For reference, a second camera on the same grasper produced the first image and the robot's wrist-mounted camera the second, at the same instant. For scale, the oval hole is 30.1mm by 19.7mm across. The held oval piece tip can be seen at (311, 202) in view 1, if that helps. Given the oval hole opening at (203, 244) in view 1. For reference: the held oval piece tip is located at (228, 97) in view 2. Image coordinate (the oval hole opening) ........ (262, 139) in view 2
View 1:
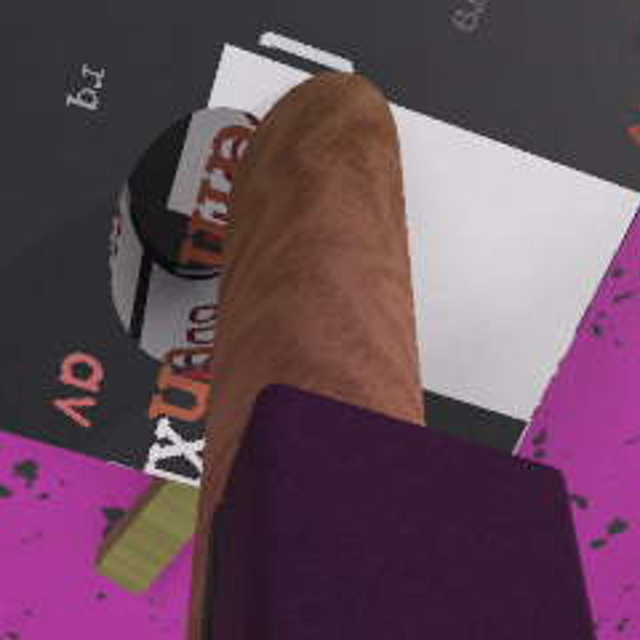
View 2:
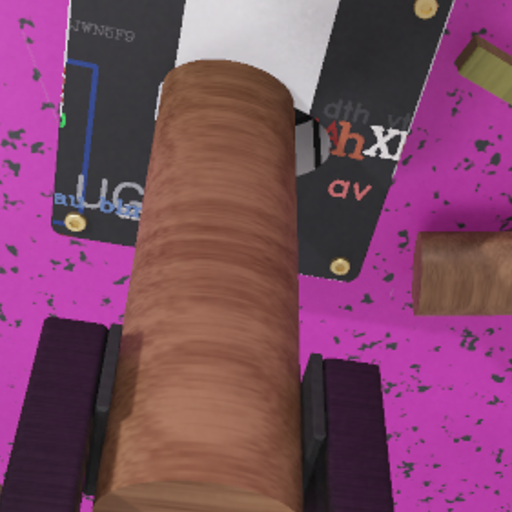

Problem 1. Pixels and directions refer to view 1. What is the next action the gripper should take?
Shift the held oval piece 11 mm left and 6 mm away from the camera. Then slide it straight in.
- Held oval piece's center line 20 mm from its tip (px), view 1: (310, 295)
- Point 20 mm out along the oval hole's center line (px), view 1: (192, 339)
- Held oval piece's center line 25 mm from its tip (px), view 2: (224, 167)
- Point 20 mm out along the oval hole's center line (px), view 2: (260, 194)
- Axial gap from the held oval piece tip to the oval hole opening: 1 mm
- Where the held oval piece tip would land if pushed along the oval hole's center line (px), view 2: (229, 94)
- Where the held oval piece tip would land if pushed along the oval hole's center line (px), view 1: (311, 197)
